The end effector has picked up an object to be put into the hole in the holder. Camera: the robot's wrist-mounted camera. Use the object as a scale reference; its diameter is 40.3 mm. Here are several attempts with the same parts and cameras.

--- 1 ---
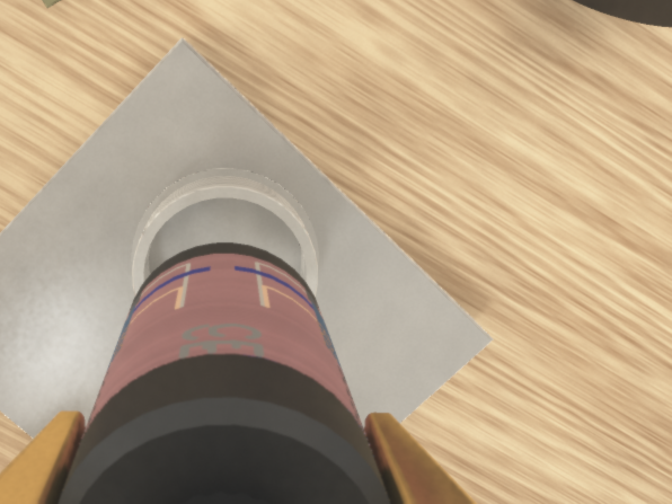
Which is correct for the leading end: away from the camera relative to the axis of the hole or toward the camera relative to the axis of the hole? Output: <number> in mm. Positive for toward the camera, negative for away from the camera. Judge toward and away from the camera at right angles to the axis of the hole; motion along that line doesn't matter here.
0.0
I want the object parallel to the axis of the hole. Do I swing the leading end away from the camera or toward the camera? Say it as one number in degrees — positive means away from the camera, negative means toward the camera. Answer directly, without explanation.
0.0
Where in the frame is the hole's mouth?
(225, 277)
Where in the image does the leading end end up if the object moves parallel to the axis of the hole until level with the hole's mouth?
(225, 277)
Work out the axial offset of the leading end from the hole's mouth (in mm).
33.0

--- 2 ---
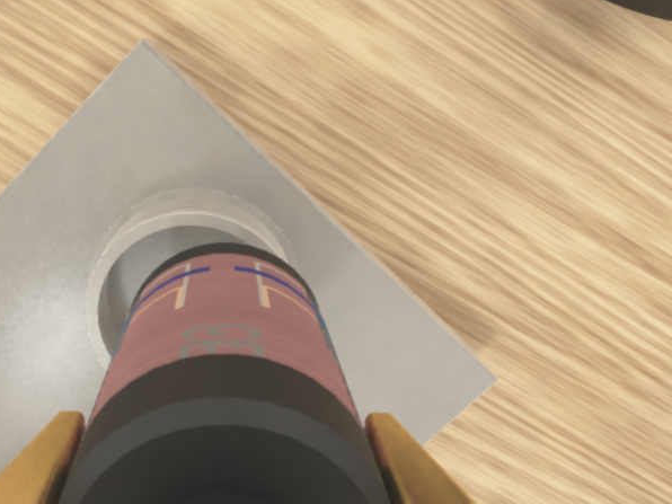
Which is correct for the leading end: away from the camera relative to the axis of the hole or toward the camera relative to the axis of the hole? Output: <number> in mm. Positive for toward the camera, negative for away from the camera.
1.6
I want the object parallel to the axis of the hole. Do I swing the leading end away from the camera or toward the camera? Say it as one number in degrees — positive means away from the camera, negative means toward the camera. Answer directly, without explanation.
-1.1
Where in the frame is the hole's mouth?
(191, 315)
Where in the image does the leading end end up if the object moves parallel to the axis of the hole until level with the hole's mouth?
(224, 311)
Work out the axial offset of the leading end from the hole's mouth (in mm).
10.9

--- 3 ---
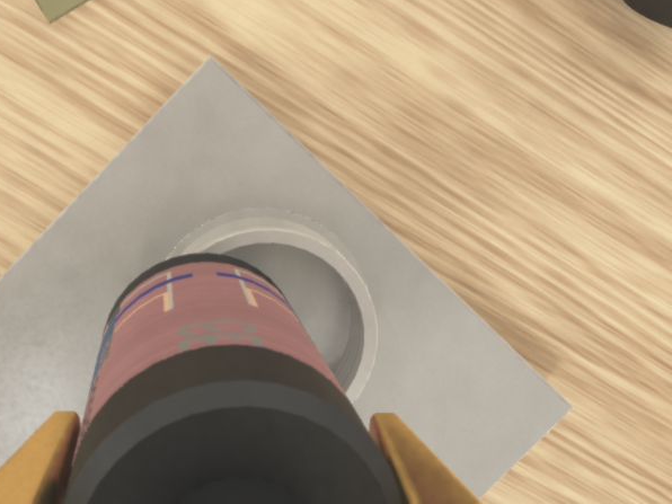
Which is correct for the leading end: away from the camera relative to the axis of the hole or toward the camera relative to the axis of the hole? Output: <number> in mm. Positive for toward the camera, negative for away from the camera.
2.2
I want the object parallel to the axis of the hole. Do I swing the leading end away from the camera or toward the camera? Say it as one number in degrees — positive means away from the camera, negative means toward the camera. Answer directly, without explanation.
1.1
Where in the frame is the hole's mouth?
(266, 339)
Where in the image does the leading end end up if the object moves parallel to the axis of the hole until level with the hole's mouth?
(200, 339)
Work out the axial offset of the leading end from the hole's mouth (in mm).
3.3

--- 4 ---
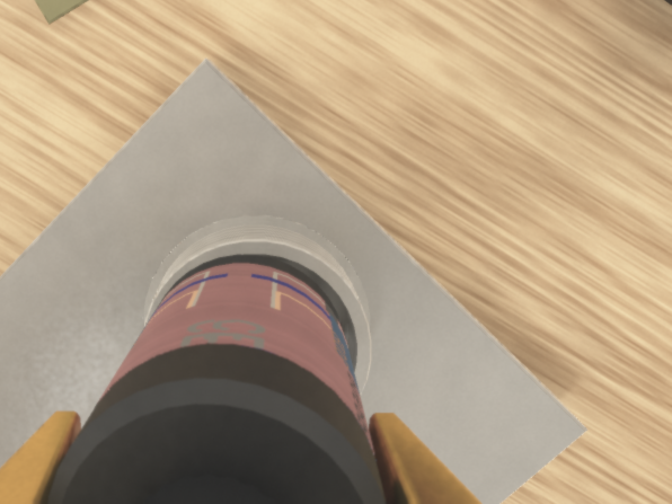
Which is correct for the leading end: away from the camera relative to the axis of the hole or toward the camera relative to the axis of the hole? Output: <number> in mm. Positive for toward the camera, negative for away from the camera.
1.4
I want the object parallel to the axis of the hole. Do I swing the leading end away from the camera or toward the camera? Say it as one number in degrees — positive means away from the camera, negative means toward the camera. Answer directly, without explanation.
-2.2
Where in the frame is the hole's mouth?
(255, 351)
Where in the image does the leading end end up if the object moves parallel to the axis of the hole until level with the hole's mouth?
(247, 344)
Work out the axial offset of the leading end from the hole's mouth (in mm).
1.3

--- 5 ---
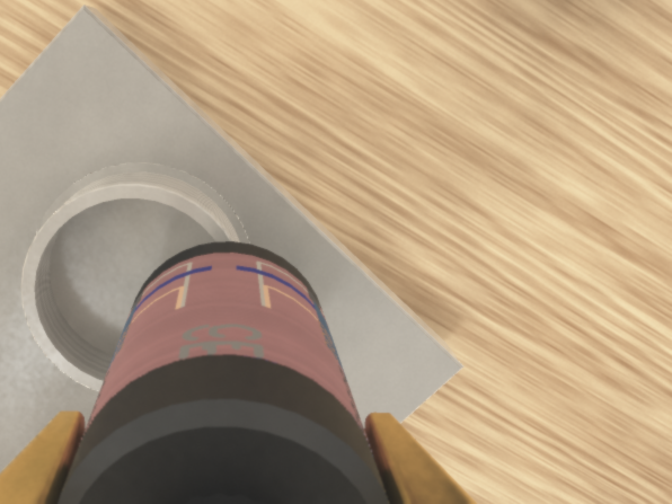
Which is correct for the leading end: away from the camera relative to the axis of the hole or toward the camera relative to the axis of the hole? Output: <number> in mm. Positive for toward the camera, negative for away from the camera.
-2.7
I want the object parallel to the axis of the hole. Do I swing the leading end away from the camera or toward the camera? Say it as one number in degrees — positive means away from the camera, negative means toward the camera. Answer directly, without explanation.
0.4
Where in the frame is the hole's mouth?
(133, 294)
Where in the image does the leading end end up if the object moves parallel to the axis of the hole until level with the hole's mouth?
(226, 322)
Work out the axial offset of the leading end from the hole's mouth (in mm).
4.5

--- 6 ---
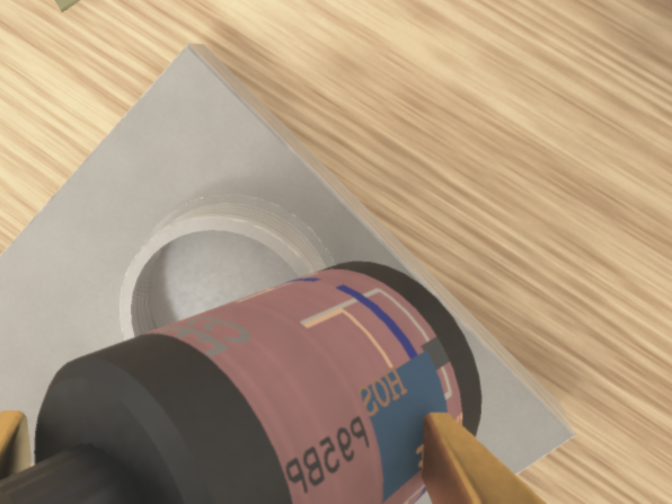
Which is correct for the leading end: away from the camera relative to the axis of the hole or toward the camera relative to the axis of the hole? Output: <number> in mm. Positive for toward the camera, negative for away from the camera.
10.2
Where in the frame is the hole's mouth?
(219, 322)
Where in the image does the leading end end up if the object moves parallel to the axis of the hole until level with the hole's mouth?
(381, 336)
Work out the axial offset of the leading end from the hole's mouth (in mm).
12.4

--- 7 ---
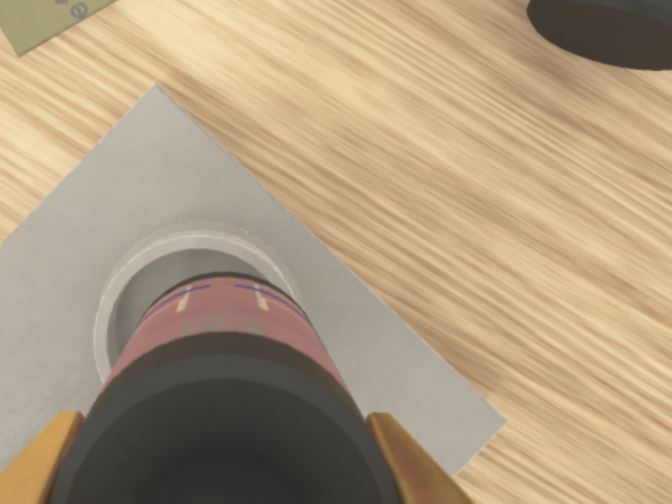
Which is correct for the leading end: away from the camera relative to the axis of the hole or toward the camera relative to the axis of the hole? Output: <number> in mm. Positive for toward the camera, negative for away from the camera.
-1.3
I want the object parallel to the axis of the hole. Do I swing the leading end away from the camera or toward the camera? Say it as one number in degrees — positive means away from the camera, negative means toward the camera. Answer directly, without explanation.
0.0
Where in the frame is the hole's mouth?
(198, 340)
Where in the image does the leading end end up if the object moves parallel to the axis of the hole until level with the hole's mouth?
(224, 348)
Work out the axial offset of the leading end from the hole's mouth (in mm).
13.0

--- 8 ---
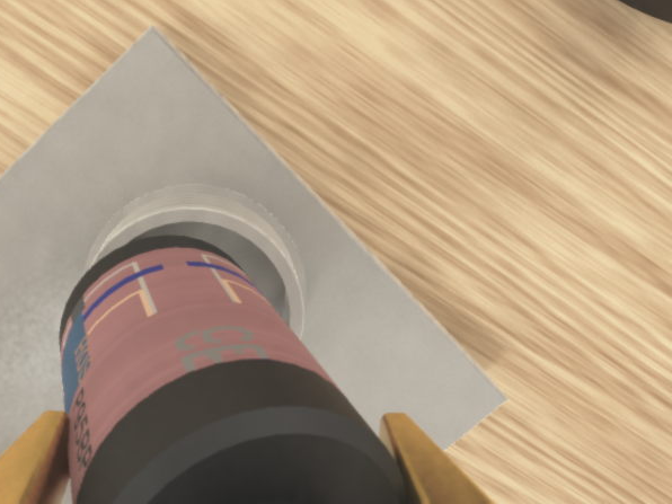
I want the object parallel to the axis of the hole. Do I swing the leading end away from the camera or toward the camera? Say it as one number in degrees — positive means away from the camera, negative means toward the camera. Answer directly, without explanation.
0.4
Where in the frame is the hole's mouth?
(191, 317)
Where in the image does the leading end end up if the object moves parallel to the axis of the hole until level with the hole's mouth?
(162, 314)
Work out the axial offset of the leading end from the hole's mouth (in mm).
5.4
